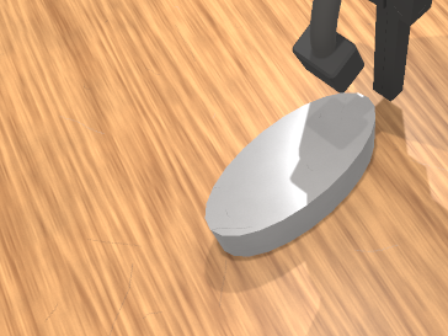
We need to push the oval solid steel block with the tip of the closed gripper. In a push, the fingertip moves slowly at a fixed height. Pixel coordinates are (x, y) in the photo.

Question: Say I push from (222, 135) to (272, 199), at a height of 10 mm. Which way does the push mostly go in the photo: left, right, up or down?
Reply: down

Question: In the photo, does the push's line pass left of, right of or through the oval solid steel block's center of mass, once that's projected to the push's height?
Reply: Left of it

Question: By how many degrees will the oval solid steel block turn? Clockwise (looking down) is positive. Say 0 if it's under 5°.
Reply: -27
